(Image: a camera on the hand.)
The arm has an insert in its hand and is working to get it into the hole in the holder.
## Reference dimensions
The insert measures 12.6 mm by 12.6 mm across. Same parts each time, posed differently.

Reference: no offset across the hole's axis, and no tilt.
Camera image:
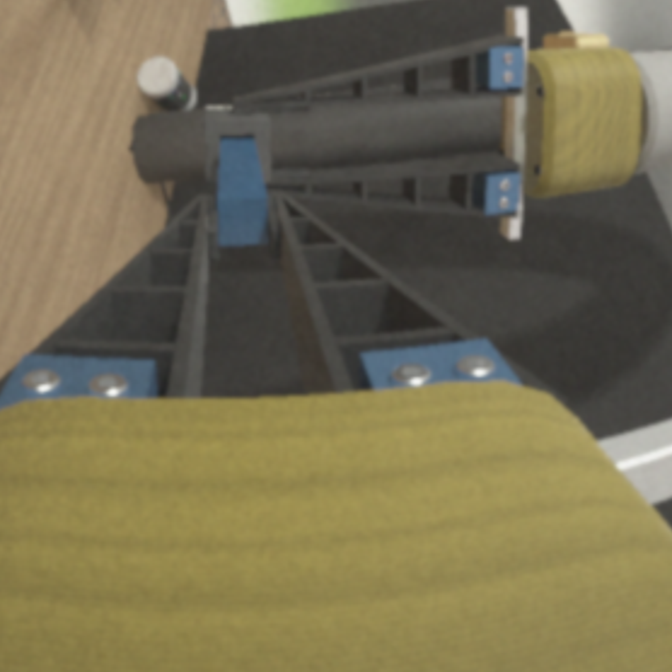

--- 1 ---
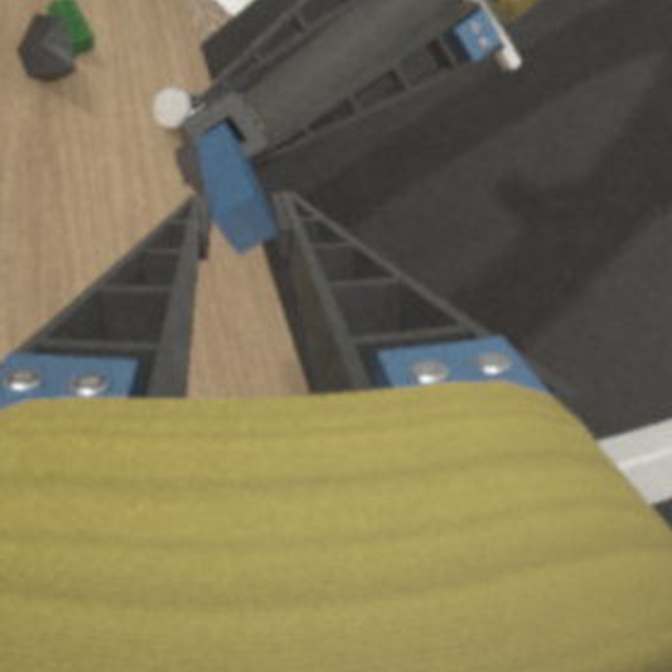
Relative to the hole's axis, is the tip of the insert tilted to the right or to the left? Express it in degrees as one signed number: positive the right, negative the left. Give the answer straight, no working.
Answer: -6

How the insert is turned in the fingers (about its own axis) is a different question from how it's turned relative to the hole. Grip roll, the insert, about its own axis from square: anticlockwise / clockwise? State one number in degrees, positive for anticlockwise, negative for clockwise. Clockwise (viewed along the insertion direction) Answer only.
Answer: 31

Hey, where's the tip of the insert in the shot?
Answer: (219, 144)

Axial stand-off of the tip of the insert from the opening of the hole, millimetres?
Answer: Can't tell exactly from nearly end-on: probably 11 to 39 mm. A side view would settle it.

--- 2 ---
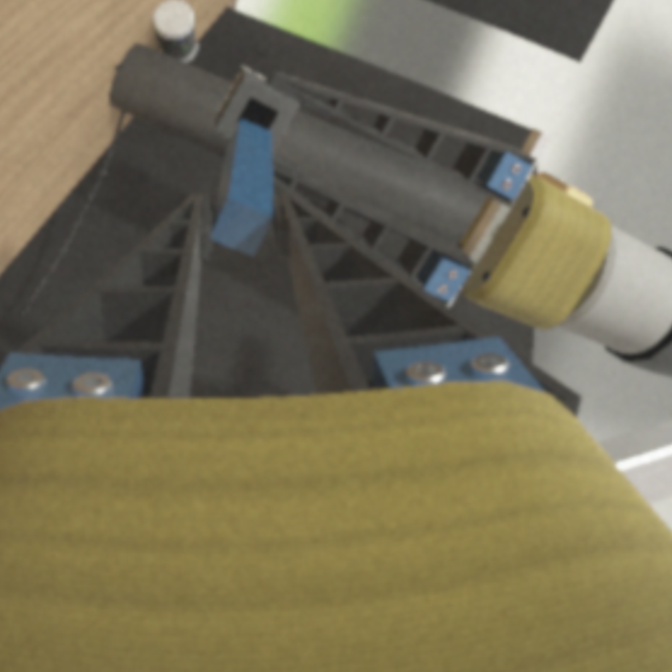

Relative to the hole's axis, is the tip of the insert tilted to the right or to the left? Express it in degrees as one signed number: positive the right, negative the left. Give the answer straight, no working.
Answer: 3

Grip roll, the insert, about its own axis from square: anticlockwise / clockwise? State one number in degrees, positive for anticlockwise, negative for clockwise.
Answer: -25

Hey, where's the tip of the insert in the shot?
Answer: (249, 140)

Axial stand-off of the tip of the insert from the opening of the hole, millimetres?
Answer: Can't tell exactly from nearly end-on: probably 6 to 33 mm. A side view would settle it.
